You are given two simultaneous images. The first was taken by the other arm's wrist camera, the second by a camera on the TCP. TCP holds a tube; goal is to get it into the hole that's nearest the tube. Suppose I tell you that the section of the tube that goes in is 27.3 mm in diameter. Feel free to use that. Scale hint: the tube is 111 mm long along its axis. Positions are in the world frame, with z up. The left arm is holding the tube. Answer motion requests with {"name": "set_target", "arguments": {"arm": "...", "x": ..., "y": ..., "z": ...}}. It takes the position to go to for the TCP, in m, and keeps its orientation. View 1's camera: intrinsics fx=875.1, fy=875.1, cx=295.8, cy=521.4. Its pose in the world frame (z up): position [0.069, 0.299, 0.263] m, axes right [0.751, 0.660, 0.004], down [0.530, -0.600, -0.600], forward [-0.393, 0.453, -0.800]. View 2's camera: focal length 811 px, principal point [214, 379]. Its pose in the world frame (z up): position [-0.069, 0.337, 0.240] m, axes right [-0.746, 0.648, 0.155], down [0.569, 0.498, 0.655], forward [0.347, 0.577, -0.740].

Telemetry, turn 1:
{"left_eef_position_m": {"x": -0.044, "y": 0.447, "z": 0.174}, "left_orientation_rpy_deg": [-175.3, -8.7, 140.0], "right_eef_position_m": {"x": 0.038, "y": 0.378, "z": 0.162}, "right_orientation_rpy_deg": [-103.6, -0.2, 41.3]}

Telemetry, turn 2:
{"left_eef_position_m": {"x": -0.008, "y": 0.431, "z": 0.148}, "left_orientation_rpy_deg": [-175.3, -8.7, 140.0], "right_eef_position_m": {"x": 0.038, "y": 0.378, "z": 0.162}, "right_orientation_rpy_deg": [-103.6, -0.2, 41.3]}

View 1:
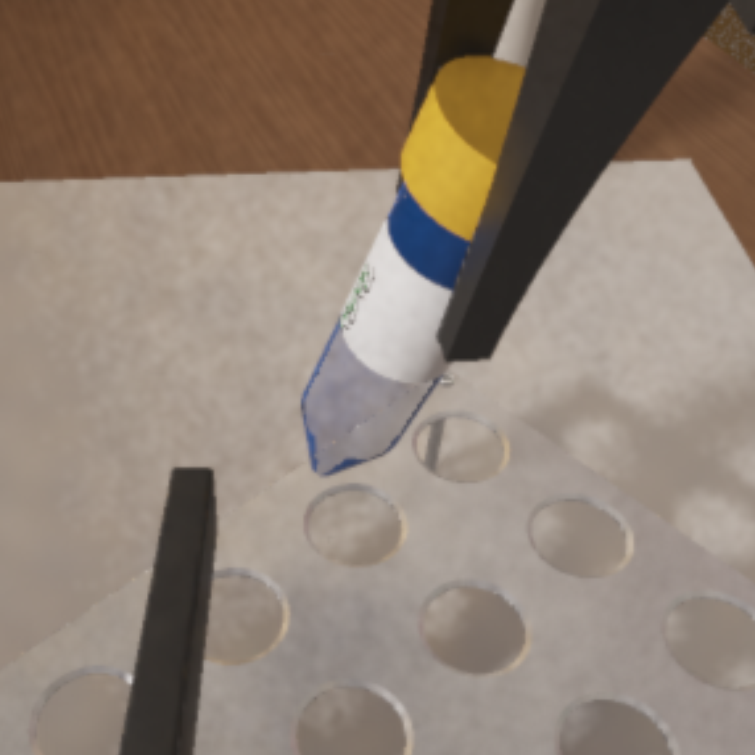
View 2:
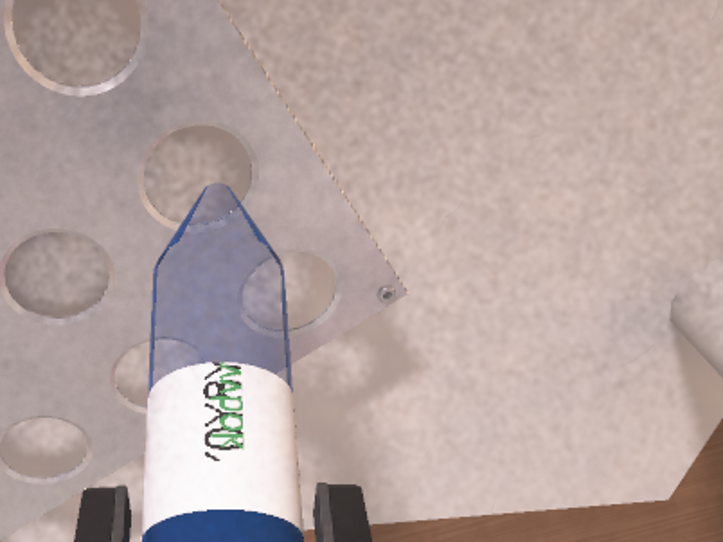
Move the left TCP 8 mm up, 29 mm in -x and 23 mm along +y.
{"name": "set_target", "arguments": {"arm": "left", "x": -0.037, "y": 0.454, "z": 0.156}}

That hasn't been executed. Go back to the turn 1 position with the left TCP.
{"name": "set_target", "arguments": {"arm": "left", "x": -0.044, "y": 0.447, "z": 0.174}}

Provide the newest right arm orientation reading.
[-103.6, -0.2, 41.3]
